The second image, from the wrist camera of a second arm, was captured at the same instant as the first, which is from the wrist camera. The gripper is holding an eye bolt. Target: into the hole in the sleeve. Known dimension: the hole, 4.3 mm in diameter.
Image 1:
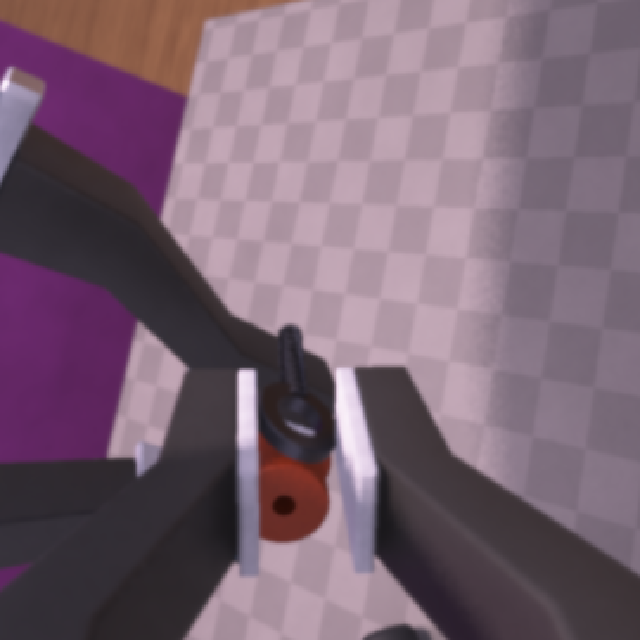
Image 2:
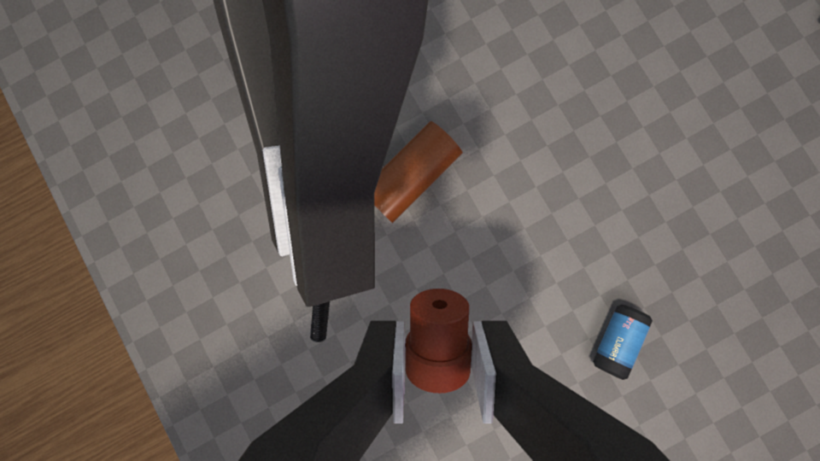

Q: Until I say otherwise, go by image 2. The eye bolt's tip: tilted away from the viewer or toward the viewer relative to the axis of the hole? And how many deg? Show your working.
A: Tip at (318, 337)
10 mm back along its center line: (321, 302)
If it were straight, that would be at (314, 304)
The difference has a component of 1.7 px away from the viewer
At about 2.55 px/mm, that's 1.7 / 2.55 = 0.7 mm
Its rear end leans asin(0.7 / 10) = 4° that way, so its tip points toward the viewer
=> toward, 4 degrees
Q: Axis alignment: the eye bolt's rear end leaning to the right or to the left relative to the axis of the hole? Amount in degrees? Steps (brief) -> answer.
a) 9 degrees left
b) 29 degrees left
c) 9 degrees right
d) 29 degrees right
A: Tip at (318, 337)
10 mm back along its center line: (321, 302)
If it were straight, that would be at (314, 304)
The difference has a component of 7.0 px to the right
At about 4.31 px/mm, that's 7.0 / 4.31 = 1.6 mm
Its rear end leans asin(1.6 / 10) = 9° that way, so its tip points to the left
=> c
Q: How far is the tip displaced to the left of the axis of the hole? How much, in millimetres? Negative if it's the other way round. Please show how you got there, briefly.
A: Tip at (318, 337), hole at (439, 304)
Gap along the axis ≈ 1.0 mm
Pushed straight in, it lands at (318, 340)
Its miss has a component of 122.1 px to the left
Scale that way ≈ 3.86 px/mm
Offset = 122.1 / 3.86 = 31.6 mm
=> 31.6
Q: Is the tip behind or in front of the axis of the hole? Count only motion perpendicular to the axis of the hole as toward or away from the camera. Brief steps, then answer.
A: Image 2: tip at (318, 337), hole at (439, 304)
Image 1: tip at (290, 333), hole at (283, 505)
Let g be the gap along the axis, d the offset away from image 2's camera, and s the offset to the right in image 2
s ≈ -31.6 mm
In image 2 it looks -9.2 mm out along the axis: 0.81 g + 0.58 d + 0.09 s = -9.2
In image 1 it looks 2.9 mm across the axis (right is positive): 0.9 d - 0.44 s = 2.9
Solving: g = 0.9 mm, d = -12.2 mm
=> in front
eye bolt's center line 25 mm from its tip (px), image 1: (297, 440)
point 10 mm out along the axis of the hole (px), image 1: (286, 543)
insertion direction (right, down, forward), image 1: [-0.05, -0.29, 0.95]
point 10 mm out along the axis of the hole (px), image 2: (440, 273)
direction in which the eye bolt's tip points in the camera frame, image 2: [-0.16, 0.92, 0.37]
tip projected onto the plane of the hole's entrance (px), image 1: (289, 330)
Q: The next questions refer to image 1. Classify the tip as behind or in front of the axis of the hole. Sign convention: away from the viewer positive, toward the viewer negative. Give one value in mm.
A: -33.8
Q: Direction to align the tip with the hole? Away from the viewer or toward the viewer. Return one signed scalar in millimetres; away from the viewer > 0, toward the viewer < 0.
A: 33.8
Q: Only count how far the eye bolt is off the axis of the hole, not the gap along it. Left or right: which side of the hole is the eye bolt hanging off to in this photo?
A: right
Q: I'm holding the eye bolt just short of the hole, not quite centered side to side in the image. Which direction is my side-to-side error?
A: Rightward.
